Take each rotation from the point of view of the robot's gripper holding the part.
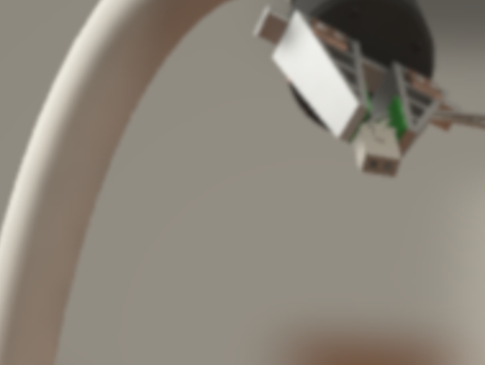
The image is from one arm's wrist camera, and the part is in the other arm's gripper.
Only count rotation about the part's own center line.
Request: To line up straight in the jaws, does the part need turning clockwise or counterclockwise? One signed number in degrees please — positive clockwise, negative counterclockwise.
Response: -16.6
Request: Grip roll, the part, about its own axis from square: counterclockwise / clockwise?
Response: clockwise
